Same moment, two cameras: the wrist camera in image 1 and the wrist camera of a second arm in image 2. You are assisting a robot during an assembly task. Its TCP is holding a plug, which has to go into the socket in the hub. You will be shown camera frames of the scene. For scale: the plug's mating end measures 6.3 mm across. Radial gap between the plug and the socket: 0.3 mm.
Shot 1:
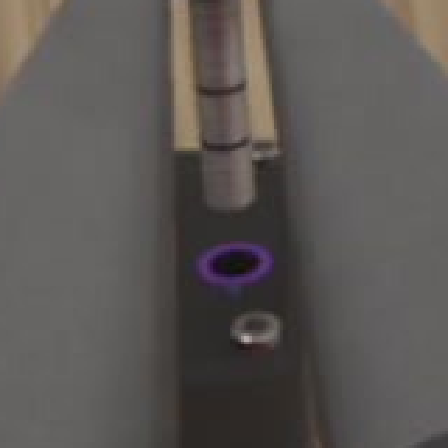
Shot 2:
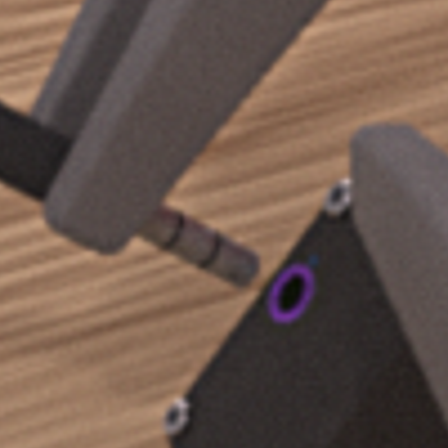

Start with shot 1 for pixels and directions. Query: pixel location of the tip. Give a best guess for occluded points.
[230, 203]

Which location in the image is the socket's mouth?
[234, 263]

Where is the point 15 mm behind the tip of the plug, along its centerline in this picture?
[221, 96]

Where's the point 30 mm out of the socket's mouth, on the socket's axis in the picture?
[216, 50]

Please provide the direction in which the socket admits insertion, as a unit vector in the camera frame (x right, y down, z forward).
[0.04, 0.93, 0.36]

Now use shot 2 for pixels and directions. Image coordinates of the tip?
[250, 271]

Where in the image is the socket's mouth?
[291, 293]

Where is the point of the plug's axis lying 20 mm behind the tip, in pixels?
[151, 220]

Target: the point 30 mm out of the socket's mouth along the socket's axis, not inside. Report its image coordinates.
[146, 218]

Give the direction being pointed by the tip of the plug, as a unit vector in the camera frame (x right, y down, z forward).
[0.73, 0.39, 0.57]

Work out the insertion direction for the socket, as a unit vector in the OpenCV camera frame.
[0.73, 0.38, 0.57]

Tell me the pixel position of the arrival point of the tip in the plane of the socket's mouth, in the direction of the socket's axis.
[291, 292]

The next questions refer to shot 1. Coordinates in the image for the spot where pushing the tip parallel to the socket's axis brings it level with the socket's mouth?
[235, 263]

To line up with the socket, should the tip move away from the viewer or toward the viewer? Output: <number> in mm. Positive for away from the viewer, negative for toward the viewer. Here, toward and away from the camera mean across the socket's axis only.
0.1

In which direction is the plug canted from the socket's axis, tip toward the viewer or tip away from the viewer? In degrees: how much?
0°

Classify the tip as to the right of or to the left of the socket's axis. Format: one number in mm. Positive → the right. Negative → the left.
0.1

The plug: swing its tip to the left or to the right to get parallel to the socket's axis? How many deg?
0°
